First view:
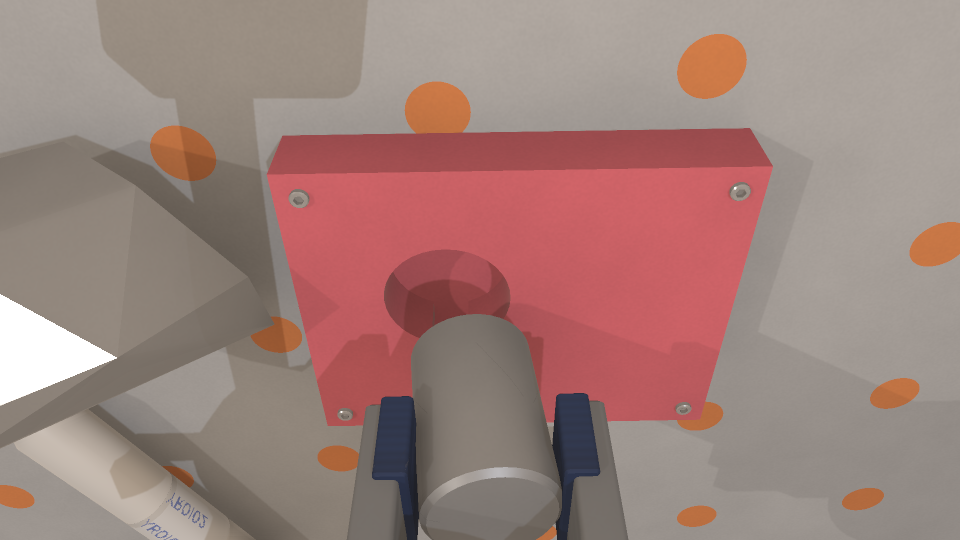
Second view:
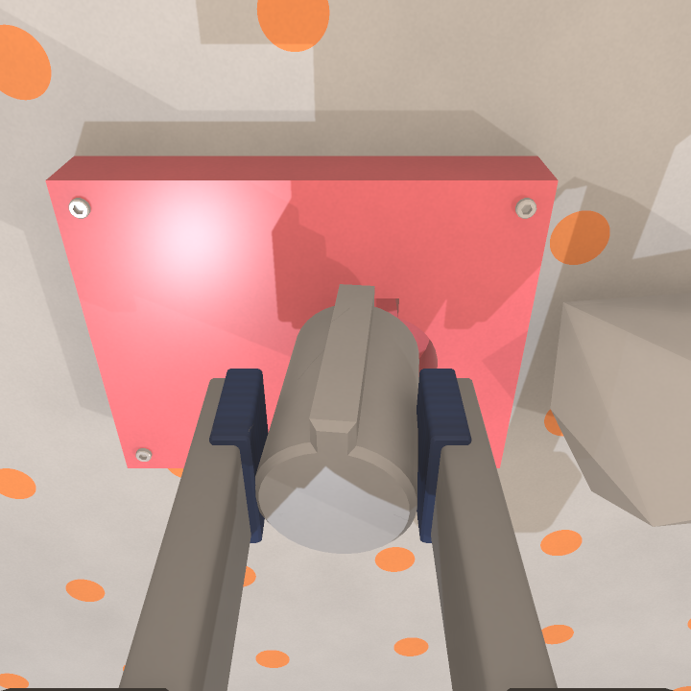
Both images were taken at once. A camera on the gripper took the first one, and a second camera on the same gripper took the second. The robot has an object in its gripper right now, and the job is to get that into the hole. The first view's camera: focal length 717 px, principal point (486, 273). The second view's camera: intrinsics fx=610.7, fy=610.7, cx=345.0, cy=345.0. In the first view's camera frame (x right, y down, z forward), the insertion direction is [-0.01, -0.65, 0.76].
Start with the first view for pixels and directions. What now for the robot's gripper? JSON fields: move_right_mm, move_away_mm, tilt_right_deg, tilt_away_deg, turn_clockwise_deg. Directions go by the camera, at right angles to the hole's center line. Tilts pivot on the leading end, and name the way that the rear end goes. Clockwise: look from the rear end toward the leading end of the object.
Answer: {"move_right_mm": -5.4, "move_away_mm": -9.5, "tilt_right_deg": -6, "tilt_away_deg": 1, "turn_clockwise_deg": 0}
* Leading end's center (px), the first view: (469, 354)
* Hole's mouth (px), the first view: (447, 299)
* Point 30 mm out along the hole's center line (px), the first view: (443, 402)
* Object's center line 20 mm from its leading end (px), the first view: (479, 423)
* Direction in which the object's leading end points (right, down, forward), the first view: [-0.12, -0.62, 0.77]
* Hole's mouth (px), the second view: (376, 367)
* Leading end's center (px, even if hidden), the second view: (356, 353)
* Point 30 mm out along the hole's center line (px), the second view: (383, 458)
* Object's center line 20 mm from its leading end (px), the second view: (347, 415)
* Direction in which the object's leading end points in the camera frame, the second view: [0.11, -0.58, 0.81]
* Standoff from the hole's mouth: 8.2 mm
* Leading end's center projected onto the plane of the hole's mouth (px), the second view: (356, 332)
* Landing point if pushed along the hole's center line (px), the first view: (470, 329)
